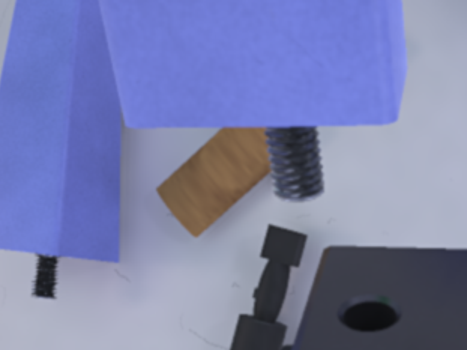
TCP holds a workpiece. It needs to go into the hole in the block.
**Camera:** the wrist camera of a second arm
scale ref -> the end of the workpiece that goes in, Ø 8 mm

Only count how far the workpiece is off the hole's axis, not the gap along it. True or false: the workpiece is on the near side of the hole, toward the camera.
False

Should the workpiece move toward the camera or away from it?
toward

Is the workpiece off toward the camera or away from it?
away

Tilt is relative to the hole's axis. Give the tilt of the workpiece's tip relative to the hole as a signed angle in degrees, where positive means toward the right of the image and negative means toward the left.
+2°

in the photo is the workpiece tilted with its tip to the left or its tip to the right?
right

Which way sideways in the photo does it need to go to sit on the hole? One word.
right
